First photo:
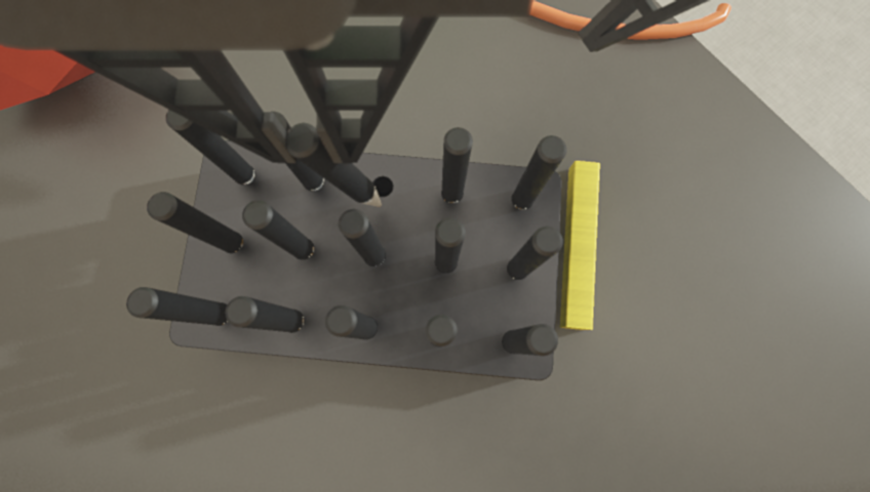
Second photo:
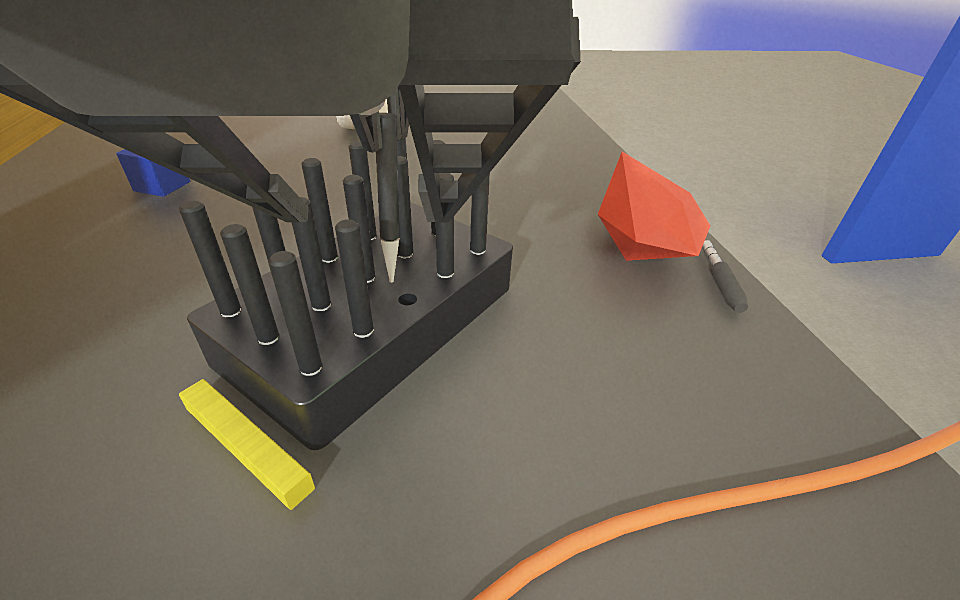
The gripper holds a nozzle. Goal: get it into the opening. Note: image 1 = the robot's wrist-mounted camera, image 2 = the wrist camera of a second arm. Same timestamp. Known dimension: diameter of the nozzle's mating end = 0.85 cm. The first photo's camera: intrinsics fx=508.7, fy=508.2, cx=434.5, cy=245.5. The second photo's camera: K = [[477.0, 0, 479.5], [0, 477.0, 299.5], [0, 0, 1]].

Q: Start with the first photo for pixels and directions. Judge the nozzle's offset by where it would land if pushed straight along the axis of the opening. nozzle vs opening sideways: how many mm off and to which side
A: 3.5 mm, left
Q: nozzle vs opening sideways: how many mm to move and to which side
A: 3.5 mm, right
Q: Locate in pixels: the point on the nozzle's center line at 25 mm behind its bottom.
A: (360, 189)
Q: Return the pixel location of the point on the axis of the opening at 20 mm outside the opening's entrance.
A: (376, 169)
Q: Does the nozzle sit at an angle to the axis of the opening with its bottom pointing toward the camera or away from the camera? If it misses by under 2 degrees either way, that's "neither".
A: neither
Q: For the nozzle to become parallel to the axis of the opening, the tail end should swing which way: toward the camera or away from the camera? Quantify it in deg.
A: Away, 0.6 degrees
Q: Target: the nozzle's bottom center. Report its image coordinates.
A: (379, 204)
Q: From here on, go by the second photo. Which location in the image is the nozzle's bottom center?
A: (391, 281)
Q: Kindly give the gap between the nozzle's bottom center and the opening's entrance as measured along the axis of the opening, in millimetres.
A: 6.6 mm
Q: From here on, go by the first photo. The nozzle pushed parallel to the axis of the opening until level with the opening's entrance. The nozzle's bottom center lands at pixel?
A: (381, 209)
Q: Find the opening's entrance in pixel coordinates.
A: (382, 186)
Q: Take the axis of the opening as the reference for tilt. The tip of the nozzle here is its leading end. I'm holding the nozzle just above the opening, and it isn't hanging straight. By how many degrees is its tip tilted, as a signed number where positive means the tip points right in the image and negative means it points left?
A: 9.1°
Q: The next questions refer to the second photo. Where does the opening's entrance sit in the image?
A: (407, 299)
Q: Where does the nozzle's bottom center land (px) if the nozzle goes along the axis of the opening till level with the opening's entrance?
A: (392, 292)
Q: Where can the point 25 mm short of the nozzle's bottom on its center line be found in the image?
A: (389, 232)
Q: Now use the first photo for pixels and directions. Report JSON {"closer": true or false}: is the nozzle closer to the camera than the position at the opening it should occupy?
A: {"closer": true}
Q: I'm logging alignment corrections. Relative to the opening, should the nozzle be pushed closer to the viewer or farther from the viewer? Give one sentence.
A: It should be pushed farther from the viewer.
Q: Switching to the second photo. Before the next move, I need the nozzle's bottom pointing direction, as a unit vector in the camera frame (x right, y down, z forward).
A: [-0.06, 0.87, 0.50]
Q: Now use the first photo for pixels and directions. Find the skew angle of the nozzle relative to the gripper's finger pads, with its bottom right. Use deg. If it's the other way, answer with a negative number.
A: 8.4
